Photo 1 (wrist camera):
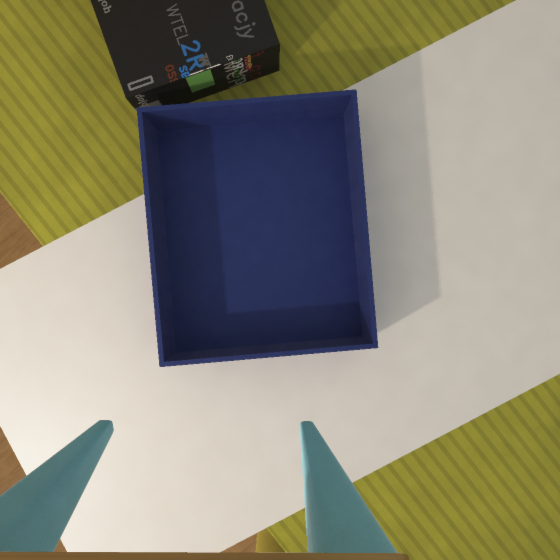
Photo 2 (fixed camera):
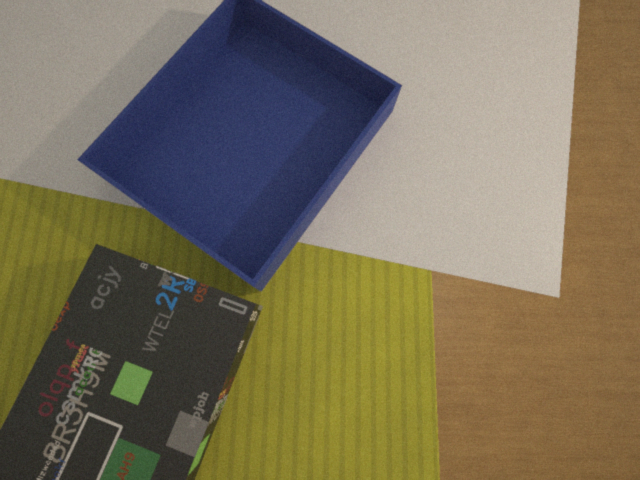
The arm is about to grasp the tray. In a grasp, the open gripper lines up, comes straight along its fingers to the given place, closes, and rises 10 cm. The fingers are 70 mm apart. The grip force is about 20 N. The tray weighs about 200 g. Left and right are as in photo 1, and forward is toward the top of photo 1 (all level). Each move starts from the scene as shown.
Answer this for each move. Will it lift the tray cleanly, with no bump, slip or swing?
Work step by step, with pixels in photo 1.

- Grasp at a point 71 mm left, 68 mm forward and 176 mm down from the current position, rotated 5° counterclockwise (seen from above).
Open fingertips: (122, 266) and (204, 260)
Their height above the table: 19 mm
Way in: clear.
The fingers overlap it by 22 mm from their tips.
Width at the pads: 3 mm
Once gripped, the pads press on it head-on.
Weight: about 200 g
Center of mass: (259, 232)
The pads can hold that.
Answer: Yes

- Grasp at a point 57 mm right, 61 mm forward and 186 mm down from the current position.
Open fingertips: (272, 271) and (351, 272)
Their height above the table: 9 mm
Way in: a finger hits the tray at (368, 289).
Answer: No

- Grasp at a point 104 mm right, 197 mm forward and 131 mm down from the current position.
Open fingertips: (334, 84) and (430, 85)
Their height above the table: 64 mm
Way in: clear.
Between the pads: nothing. They close 25 mm short of it.
Answer: No

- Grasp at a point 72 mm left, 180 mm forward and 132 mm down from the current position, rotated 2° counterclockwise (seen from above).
Open fingertips: (94, 109) and (190, 107)
Their height above the table: 63 mm
Way in: clear.
Between the pads: nothing. They close 24 mm short of it.
Answer: No
